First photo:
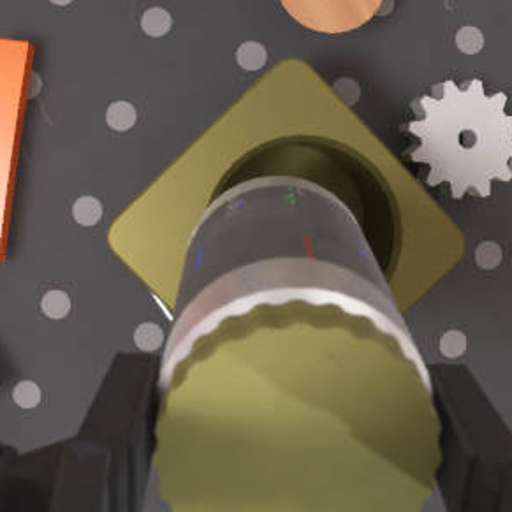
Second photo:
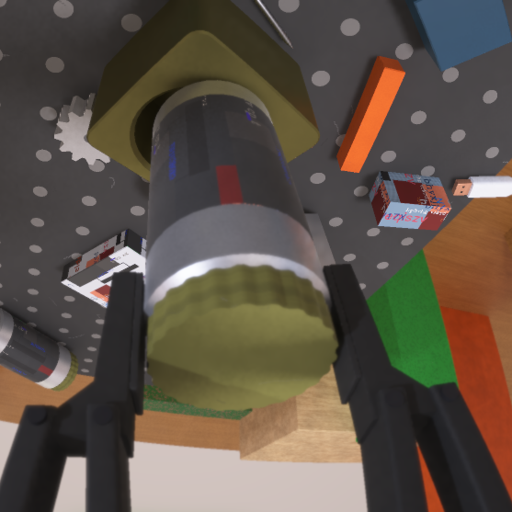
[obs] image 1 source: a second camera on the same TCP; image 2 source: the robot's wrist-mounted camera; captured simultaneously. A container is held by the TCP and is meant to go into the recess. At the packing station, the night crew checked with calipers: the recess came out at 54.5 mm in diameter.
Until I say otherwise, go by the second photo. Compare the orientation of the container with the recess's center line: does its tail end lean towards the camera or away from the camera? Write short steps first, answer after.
If it were straight, the container would be seen about 39° from end-on
It's seen about 30° from end-on
Its tail end leans 39 - 30 = 9° towards the camera, so its leading end points away from the camera
Answer: Towards

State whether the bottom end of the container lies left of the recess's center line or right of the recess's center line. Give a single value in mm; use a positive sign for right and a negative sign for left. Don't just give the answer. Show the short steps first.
Leading end at (212, 132), recess at (194, 139)
Gap along the axis ≈ 4.4 mm
Pushed straight in, it lands at (212, 126)
Its miss has a component of 18.1 px right
Scale that way ≈ 2.26 px/mm
Offset = 18.1 / 2.26 = 8.0 mm
Answer: 8.0

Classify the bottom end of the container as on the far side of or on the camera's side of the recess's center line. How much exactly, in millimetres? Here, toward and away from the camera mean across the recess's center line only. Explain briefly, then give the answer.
Leading end at (212, 132), recess at (194, 139)
Gap along the axis ≈ 4.4 mm
Pushed straight in, it lands at (212, 126)
Its miss has a component of 13.3 px towards the camera
Scale that way ≈ 1.73 px/mm
Offset = 13.3 / 1.73 = 7.7 mm
Answer: Camera's side, 7.7 mm

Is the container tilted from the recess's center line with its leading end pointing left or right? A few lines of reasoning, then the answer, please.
Leading end at (212, 132)
50 mm back along its center line: (222, 203)
If it were straight, that would be at (215, 220)
The difference has a component of 7.1 px right
At about 2.82 px/mm, that's 7.1 / 2.82 = 2.5 mm
Its tail end leans asin(2.5 / 50) = 3° that way, so its leading end points left
Answer: Left
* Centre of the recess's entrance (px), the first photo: (303, 235)
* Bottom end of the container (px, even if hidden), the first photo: (277, 262)
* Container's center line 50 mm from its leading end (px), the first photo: (283, 323)
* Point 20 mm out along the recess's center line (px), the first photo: (312, 241)
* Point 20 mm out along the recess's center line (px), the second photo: (194, 170)
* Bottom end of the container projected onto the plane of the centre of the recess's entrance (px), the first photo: (275, 261)
